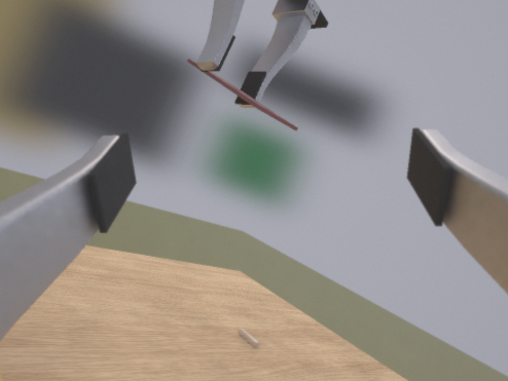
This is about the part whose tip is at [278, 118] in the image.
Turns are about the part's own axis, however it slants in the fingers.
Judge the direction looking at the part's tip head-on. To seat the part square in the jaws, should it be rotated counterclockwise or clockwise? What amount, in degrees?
clockwise, 12°
